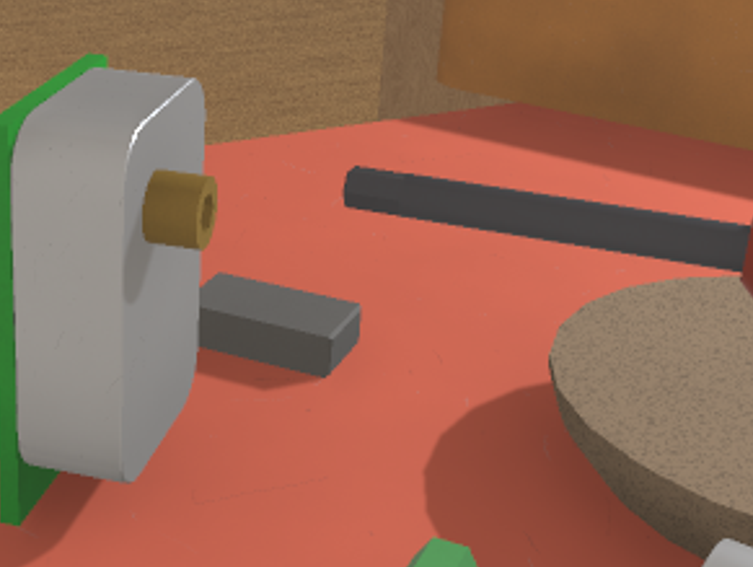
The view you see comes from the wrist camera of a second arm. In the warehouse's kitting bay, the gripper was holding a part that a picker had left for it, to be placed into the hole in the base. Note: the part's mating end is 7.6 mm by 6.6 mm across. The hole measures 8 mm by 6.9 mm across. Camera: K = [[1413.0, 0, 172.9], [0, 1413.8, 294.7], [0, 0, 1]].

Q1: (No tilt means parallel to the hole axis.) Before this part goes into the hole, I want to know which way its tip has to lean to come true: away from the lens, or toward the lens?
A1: Toward the lens
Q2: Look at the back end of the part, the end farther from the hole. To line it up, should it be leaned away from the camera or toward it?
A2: Away
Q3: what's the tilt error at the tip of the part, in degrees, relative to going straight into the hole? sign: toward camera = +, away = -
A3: -5°
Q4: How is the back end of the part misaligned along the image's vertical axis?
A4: Tilted down
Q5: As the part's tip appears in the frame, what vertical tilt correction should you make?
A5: Tip tilted down
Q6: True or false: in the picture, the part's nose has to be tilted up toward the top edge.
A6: False
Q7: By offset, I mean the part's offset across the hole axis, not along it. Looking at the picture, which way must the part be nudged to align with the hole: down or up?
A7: Down
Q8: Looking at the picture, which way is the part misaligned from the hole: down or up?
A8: Up
